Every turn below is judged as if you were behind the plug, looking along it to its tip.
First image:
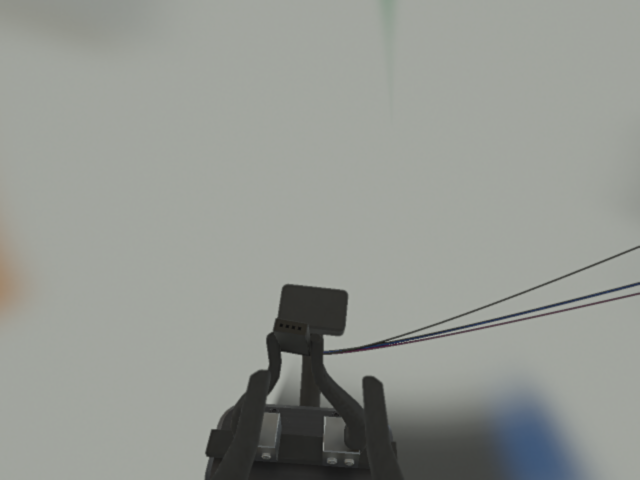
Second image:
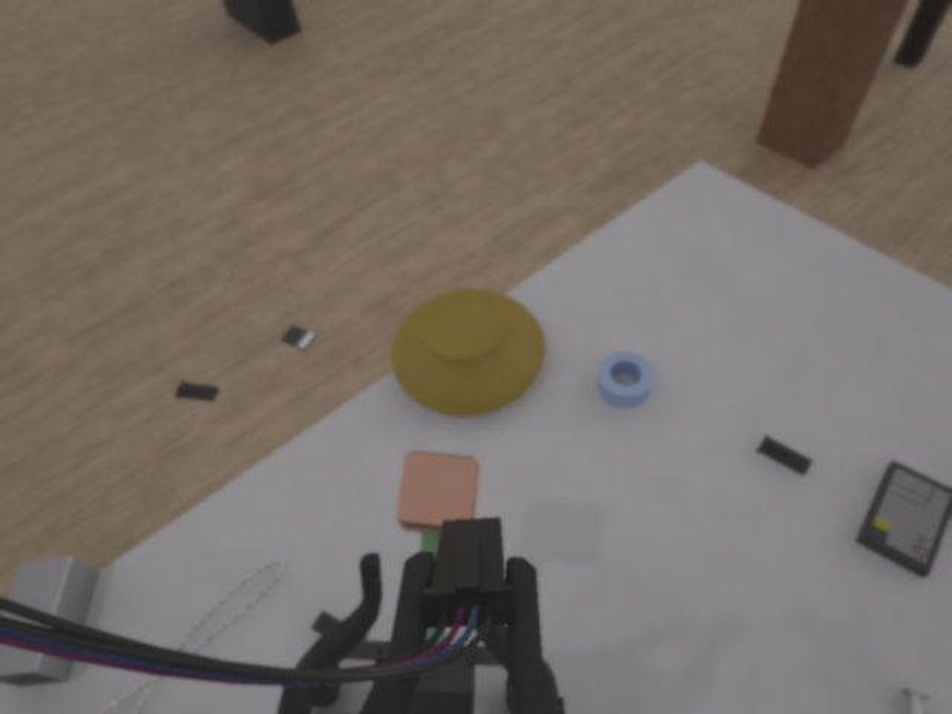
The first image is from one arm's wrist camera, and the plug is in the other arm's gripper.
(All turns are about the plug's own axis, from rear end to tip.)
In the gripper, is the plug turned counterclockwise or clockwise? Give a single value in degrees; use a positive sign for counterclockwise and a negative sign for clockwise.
6.7
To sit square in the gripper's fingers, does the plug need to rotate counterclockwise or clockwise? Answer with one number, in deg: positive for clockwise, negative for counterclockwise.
6.7
